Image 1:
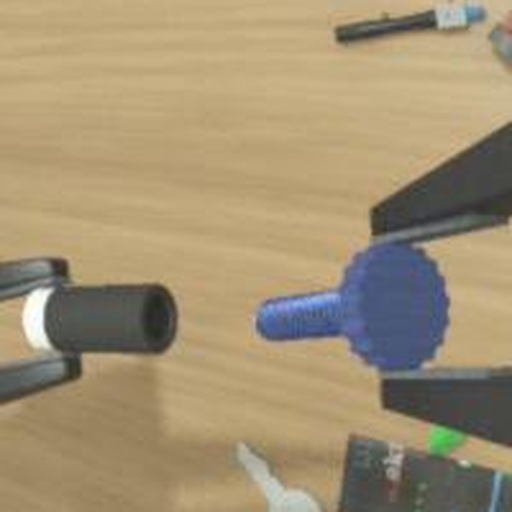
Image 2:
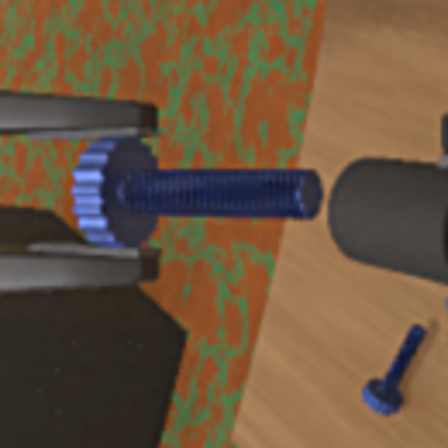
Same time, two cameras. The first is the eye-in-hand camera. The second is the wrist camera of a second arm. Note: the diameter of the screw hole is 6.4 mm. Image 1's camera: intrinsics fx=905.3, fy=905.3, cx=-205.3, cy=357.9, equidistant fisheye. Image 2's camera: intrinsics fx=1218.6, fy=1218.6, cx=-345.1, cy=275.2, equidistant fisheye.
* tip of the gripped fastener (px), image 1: (271, 320)
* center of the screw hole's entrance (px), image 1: (160, 319)
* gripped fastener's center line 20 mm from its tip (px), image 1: (353, 311)
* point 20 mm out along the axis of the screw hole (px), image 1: (277, 319)
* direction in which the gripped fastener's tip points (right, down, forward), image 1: [-0.03, 0.02, 1.00]
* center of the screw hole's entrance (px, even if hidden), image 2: (367, 209)
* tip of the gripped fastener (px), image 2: (312, 194)
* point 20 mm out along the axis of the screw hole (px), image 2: (271, 193)
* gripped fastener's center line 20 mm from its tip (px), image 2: (172, 192)
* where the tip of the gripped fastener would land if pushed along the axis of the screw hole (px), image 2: (397, 208)
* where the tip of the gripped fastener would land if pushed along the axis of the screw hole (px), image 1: (174, 320)

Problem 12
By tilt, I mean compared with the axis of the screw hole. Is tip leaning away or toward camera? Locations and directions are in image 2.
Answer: away

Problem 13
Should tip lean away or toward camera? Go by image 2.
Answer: toward

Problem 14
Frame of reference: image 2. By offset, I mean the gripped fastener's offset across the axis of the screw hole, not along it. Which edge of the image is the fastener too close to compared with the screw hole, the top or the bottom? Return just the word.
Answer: top

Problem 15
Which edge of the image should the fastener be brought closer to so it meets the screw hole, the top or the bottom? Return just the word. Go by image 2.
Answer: bottom

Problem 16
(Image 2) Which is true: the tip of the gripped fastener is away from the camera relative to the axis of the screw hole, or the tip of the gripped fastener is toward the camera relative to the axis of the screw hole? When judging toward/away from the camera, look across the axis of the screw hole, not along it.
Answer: away

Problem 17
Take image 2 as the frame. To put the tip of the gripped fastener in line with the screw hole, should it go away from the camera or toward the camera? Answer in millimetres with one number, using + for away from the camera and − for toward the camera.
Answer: -4

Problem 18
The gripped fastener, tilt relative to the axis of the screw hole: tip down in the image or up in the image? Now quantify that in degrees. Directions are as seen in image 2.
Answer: 7 degrees up

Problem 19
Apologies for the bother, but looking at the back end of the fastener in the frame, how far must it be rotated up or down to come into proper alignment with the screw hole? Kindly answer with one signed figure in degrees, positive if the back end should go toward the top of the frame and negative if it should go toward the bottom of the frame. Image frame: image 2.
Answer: +7°
